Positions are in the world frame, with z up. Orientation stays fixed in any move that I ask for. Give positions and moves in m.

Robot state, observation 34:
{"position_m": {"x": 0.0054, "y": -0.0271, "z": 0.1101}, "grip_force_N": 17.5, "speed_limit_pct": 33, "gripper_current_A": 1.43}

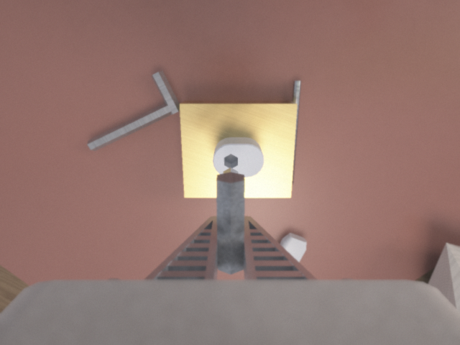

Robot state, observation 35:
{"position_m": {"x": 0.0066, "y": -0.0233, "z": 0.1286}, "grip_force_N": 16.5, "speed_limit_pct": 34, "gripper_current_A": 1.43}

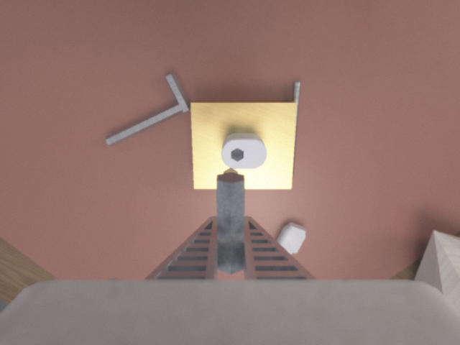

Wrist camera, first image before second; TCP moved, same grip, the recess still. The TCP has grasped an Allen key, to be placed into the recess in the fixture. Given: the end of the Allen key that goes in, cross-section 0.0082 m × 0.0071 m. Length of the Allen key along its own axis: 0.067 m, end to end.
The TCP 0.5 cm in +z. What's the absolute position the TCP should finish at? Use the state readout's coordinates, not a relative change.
{"x": 0.0066, "y": -0.0233, "z": 0.1336}

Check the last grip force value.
16.5 N

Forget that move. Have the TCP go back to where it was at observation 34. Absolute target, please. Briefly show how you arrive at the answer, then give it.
Now at {"x": 0.0066, "y": -0.0233, "z": 0.1286}
Move by {"x": -0.0012, "y": -0.0038, "z": -0.0185}
x: 0.0066 - 0.0012 = 0.0054
y: -0.0233 - 0.0038 = -0.0271
z: 0.1286 - 0.0185 = 0.1101
Answer: {"x": 0.0054, "y": -0.0271, "z": 0.1101}
